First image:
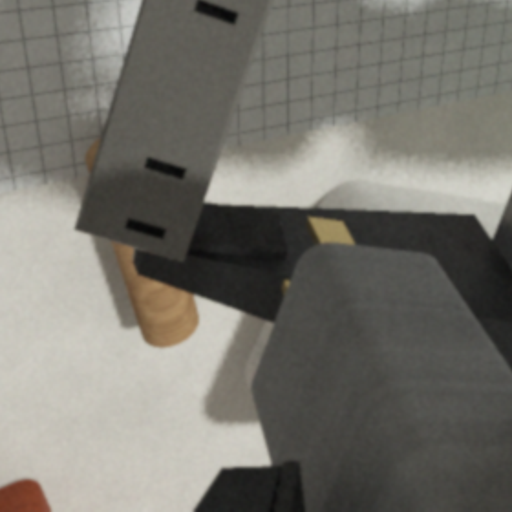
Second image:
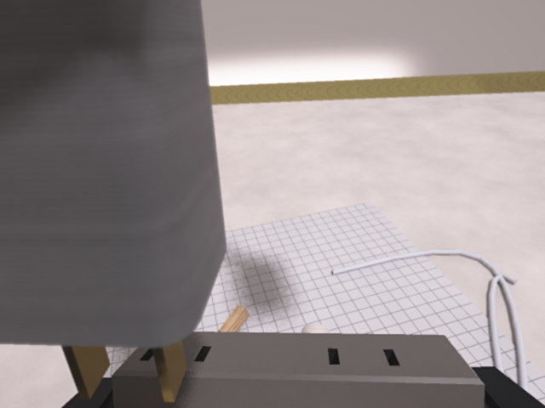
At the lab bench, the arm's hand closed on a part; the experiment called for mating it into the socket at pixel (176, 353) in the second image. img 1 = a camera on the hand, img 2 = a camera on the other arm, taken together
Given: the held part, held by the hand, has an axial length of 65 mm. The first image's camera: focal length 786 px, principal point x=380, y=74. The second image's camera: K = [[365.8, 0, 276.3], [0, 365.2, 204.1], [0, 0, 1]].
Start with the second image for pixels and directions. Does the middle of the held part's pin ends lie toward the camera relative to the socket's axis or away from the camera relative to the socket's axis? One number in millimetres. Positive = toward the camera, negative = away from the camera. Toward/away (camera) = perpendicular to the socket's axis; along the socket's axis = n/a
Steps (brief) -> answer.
The second image: tip at x=136, y=383, socket at x=176, y=353
The first image: tip at x=311, y=253, socket at x=155, y=198
Let g be the gap along the axis, d the offset away from the second image's camera, and s the offset to the right in the second image
s ≈ -7.4 mm
In the second image it looks -3.4 mm out along the axis: 0.89 g + 0.45 d + 0.02 s = -3.4
In the first image it looks 27.4 mm across the axis (right is positive): -0.86 d - 0.51 s = 27.4
Solving: g = 10.2 mm, d = -27.5 mm
Answer: +27.5

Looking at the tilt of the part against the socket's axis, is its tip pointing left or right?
Right

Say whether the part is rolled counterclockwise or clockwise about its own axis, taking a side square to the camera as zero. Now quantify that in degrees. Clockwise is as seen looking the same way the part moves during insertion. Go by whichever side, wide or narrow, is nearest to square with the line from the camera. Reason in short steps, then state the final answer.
Across its tip, its midline runs from x=92, y=382 to x=181, y=385
Square to the camera, that would run from x=85, y=405 to x=181, y=364
So it's rolled about 34° clockwise
Answer: 34 degrees clockwise

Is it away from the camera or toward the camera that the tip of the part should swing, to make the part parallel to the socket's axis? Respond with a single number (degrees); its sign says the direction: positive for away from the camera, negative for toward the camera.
-17
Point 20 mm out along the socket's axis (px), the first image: x=126, y=259
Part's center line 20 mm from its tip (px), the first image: x=347, y=332
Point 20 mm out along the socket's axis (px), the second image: x=171, y=270
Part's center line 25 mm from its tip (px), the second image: x=98, y=243
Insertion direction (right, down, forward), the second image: [0.03, 0.99, 0.11]
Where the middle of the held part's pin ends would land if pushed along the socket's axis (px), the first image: x=313, y=223

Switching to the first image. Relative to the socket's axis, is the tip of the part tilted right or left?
Left
